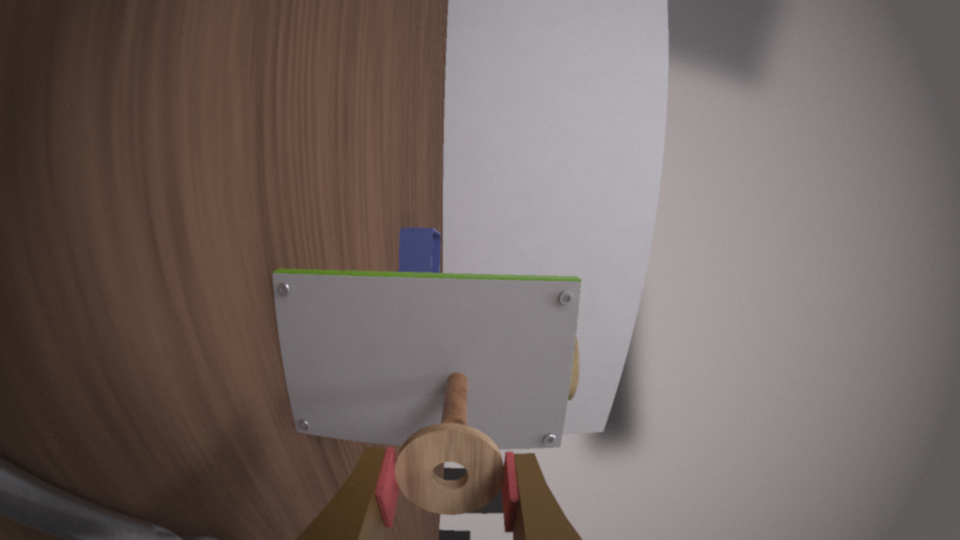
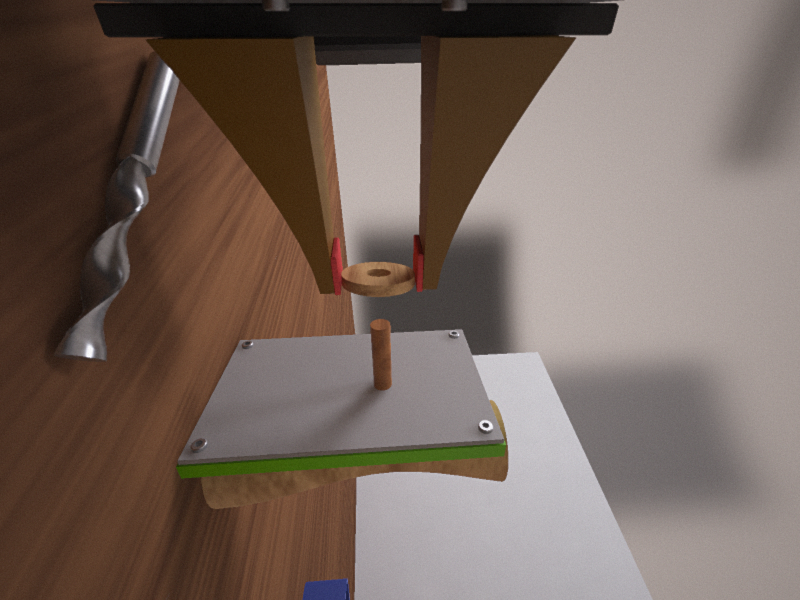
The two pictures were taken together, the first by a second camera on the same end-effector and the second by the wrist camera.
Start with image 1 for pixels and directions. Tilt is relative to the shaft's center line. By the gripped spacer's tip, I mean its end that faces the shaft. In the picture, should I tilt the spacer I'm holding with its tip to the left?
No

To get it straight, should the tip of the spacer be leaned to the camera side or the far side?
Lean it 7° to the camera side.
